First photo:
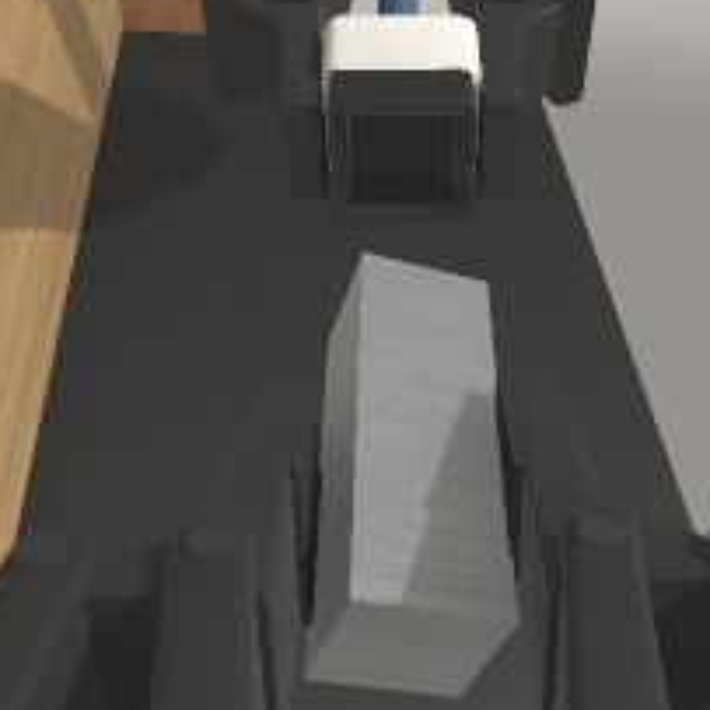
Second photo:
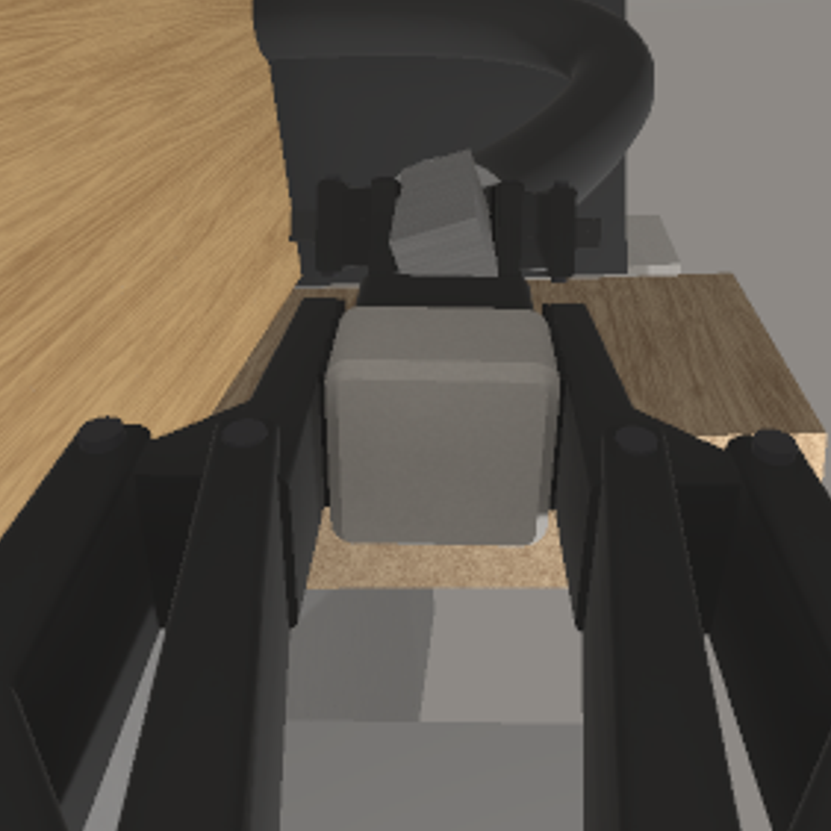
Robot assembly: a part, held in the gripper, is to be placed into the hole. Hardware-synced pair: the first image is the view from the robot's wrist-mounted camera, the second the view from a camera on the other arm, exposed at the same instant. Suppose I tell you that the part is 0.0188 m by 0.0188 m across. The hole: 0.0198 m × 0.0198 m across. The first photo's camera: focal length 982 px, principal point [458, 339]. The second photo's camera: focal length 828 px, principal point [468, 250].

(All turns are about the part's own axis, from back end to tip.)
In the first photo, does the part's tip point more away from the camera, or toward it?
Away
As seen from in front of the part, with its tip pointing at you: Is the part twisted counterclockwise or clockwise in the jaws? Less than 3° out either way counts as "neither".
Counterclockwise
